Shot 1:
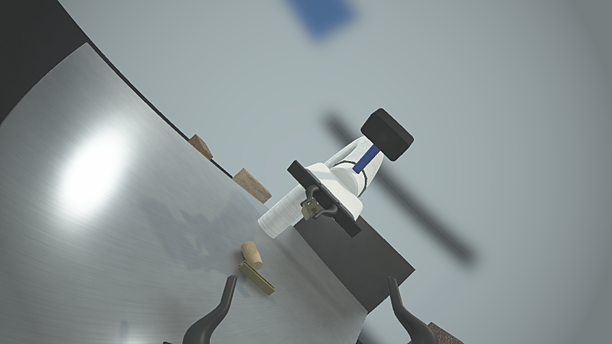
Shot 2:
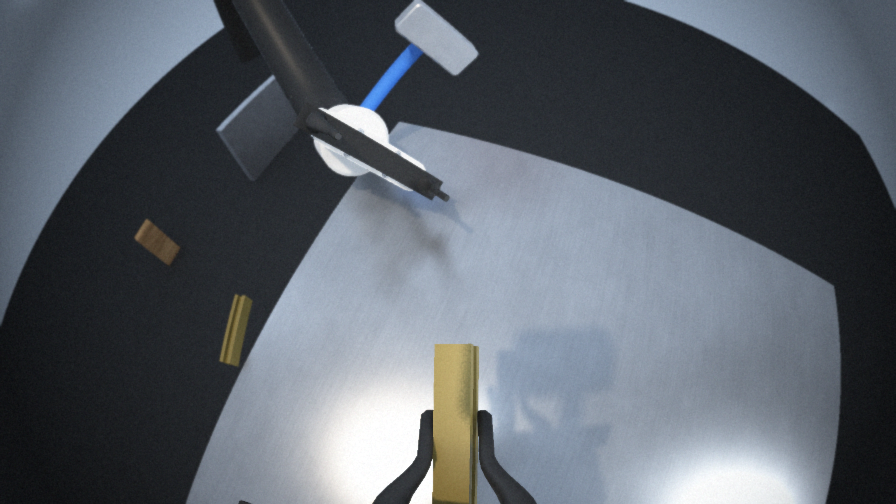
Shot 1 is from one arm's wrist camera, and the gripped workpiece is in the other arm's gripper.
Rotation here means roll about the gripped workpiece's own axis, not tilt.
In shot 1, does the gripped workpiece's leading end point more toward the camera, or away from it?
toward
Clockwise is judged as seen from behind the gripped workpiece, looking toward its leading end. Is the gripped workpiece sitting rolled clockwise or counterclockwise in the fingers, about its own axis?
counterclockwise
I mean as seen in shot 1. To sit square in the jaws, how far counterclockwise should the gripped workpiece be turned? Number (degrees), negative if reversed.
16
